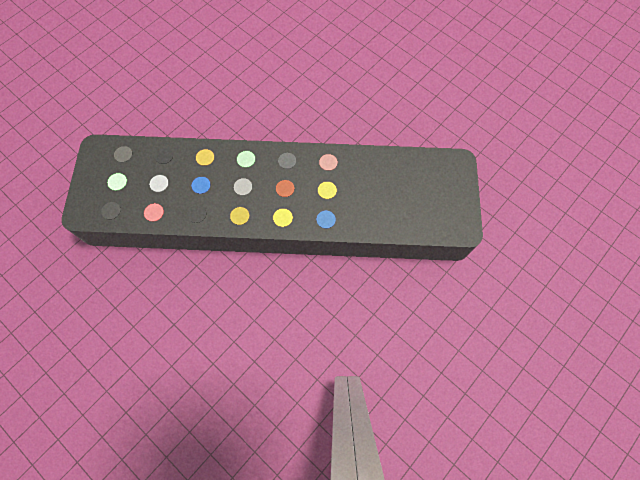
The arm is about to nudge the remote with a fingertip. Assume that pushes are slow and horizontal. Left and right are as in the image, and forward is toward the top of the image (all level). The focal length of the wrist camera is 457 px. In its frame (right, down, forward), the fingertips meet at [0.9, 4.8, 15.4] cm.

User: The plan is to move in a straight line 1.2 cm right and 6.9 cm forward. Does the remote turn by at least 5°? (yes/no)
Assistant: yes
